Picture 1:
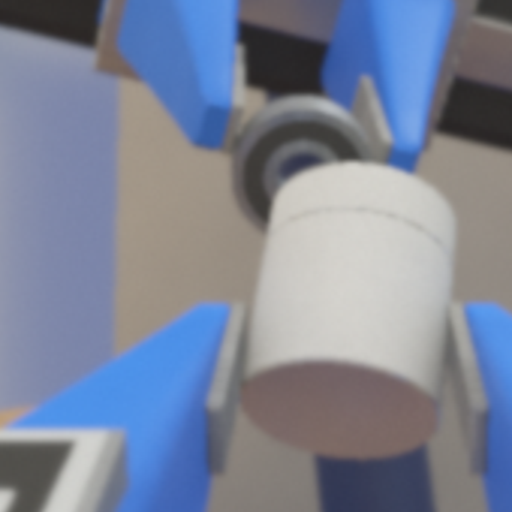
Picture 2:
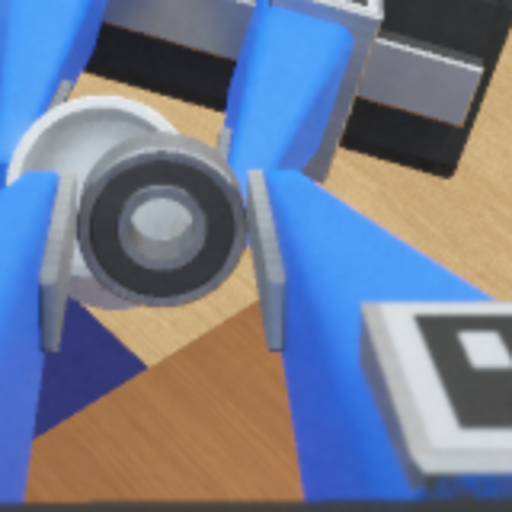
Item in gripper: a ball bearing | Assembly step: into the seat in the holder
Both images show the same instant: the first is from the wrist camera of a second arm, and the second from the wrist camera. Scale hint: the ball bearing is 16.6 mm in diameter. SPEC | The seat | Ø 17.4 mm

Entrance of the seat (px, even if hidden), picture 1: (363, 219)
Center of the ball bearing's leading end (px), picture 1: (303, 177)
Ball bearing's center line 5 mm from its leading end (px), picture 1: (301, 162)
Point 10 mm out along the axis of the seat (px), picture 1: (373, 149)
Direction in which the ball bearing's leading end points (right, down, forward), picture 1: [0.07, 0.37, -0.92]
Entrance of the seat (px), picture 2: (100, 185)
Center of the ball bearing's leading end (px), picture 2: (161, 210)
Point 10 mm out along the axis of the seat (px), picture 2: (91, 164)
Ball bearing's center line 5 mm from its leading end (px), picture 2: (162, 229)
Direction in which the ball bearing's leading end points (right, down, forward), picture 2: [0.00, -0.24, 0.97]
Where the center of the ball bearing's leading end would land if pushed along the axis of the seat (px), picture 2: (164, 223)
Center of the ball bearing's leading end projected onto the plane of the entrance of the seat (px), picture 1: (295, 223)

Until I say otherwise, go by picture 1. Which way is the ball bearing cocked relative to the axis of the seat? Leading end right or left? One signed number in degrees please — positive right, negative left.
7

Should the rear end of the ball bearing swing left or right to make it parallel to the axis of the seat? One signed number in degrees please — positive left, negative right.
-7

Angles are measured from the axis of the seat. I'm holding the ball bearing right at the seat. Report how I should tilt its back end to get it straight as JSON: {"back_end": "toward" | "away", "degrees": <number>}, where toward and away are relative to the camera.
{"back_end": "toward", "degrees": 31}

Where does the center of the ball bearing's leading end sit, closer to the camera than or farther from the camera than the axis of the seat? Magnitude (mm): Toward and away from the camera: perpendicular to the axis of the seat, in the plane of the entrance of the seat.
2.7 mm farther

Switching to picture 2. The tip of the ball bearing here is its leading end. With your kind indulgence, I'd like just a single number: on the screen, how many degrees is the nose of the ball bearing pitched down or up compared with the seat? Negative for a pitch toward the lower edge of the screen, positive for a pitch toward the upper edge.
+32°
